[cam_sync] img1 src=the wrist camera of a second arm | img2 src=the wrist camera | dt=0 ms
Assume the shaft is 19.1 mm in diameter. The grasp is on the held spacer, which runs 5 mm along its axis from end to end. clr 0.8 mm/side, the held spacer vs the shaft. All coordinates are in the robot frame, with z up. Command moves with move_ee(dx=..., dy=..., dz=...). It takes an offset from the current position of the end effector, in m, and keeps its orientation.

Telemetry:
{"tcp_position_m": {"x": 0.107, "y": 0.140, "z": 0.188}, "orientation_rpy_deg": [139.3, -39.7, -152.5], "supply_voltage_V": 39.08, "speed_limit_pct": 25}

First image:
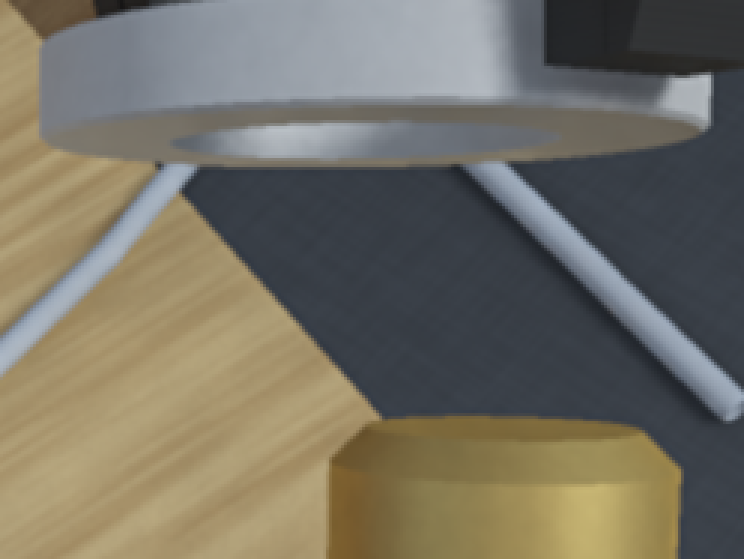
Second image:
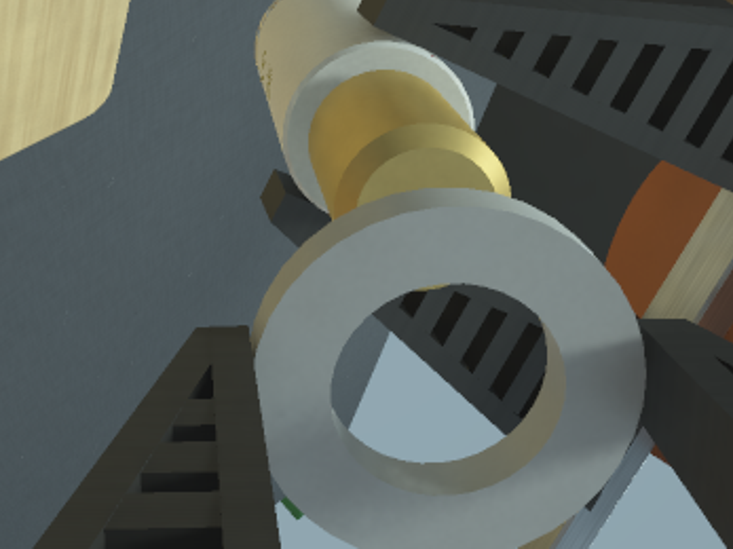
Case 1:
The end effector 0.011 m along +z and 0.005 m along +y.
move_ee(dx=0.000, dy=0.005, dz=0.011)
